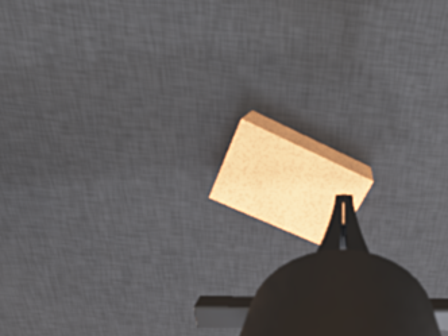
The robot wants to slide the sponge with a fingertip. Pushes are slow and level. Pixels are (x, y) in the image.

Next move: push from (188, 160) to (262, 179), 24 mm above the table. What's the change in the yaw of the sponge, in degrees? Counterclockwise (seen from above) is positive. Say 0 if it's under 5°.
0
